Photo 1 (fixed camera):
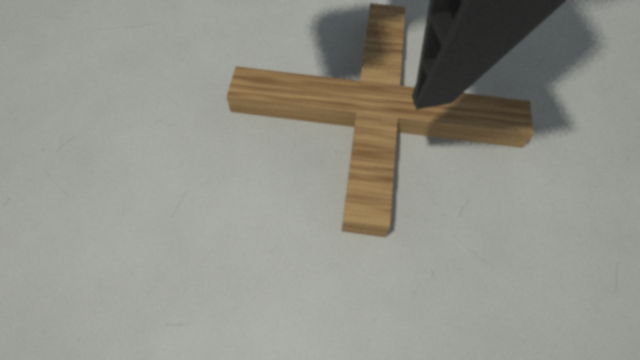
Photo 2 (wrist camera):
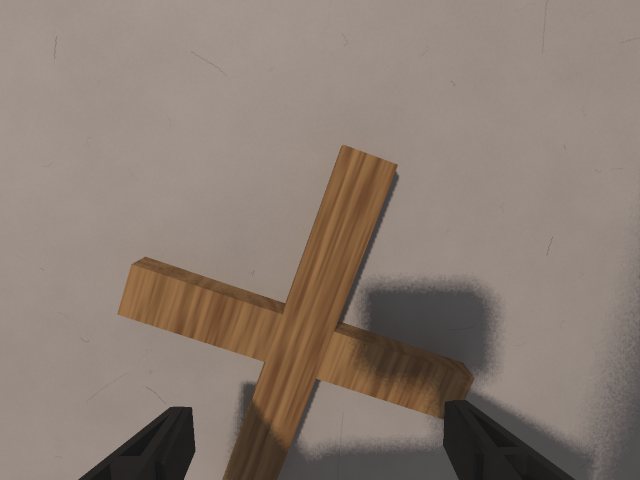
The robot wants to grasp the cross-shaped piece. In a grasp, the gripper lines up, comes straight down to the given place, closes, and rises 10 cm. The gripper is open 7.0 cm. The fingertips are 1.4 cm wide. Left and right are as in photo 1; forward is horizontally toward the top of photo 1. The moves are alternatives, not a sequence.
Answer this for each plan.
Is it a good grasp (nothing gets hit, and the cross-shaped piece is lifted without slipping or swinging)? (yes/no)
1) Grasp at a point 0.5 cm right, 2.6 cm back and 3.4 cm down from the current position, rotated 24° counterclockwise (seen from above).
no
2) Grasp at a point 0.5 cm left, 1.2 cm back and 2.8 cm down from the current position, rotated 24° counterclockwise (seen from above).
no
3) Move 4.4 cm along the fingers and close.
no
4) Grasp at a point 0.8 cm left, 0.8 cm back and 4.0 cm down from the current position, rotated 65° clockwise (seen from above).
yes
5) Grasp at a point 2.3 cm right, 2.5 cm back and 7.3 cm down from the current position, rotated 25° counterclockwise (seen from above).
no
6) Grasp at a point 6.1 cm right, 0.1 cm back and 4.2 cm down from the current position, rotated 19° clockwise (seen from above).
yes
